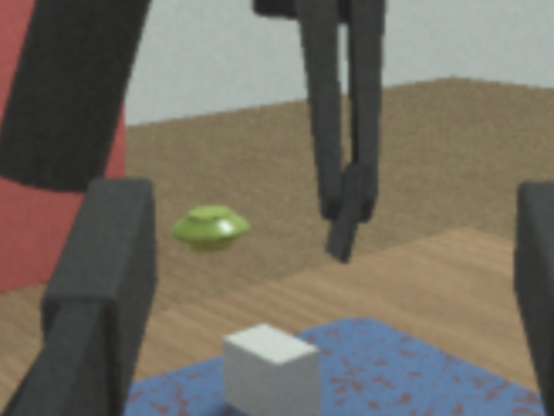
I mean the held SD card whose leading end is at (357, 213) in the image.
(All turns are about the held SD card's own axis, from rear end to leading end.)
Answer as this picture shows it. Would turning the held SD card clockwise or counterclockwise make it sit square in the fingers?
counterclockwise
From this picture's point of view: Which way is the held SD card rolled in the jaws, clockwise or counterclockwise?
clockwise
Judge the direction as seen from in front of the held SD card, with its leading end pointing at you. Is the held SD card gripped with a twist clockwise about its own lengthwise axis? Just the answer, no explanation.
yes
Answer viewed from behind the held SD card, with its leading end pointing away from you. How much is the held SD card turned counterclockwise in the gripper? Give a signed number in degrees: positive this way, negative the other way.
11
